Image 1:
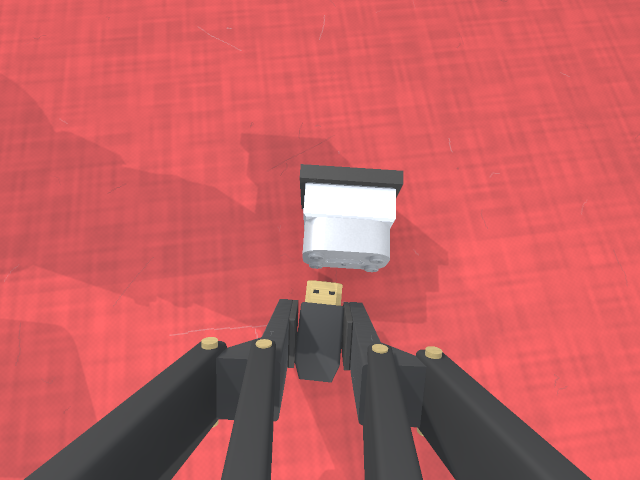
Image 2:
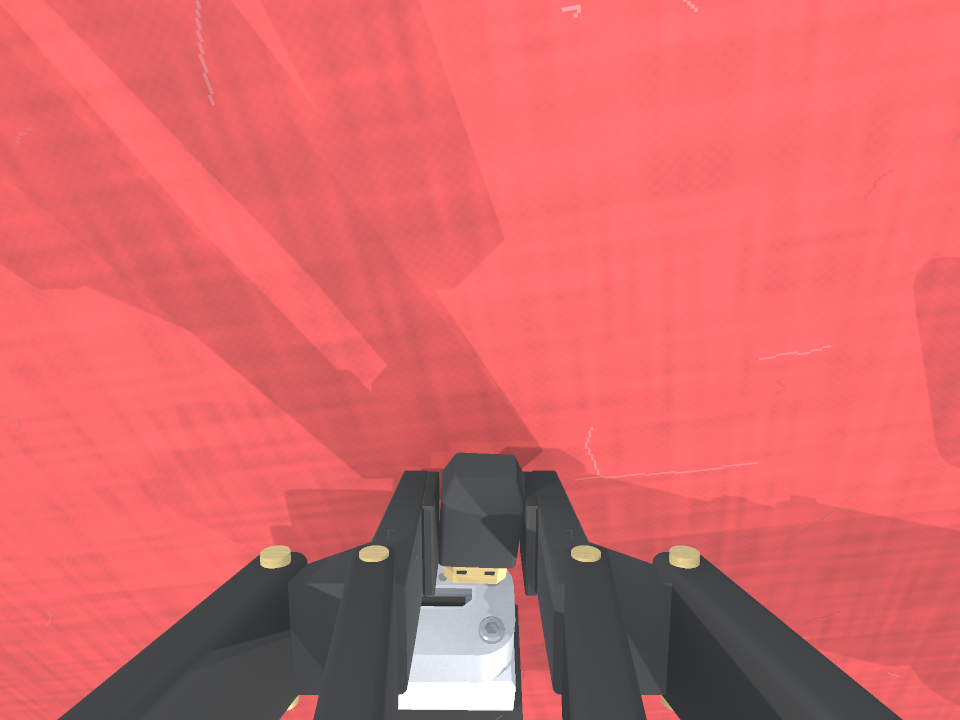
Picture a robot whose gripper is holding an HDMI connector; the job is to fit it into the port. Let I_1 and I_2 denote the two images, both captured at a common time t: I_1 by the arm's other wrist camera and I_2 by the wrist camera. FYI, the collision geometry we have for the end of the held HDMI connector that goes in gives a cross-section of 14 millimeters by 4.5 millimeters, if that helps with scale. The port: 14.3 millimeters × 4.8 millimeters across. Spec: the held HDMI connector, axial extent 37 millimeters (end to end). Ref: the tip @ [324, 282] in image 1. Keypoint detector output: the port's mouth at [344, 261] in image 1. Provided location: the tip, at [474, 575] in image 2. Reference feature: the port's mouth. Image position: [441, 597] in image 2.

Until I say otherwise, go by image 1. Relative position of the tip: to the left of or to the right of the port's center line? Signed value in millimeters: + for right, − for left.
-8
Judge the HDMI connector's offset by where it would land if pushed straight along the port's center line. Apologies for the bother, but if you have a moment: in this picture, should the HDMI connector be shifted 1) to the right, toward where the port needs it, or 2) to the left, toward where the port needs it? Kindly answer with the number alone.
1
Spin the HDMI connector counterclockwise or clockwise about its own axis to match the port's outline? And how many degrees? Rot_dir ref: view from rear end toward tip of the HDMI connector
0°
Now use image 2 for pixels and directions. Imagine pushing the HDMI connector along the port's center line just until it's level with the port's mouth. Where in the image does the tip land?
[474, 597]
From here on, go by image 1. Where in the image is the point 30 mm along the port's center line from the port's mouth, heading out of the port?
[341, 337]
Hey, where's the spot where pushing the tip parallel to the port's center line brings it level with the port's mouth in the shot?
[326, 260]
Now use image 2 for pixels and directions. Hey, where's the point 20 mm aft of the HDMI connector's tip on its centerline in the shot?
[480, 519]
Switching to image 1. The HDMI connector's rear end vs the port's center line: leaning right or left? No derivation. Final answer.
Left
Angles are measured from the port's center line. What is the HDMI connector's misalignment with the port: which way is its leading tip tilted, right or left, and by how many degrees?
Right, 2 degrees
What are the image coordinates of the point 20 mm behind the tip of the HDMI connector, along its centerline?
[319, 334]
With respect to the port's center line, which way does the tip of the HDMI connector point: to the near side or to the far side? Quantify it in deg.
Near side, 1°
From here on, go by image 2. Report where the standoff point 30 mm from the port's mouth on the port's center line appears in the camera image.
[439, 518]
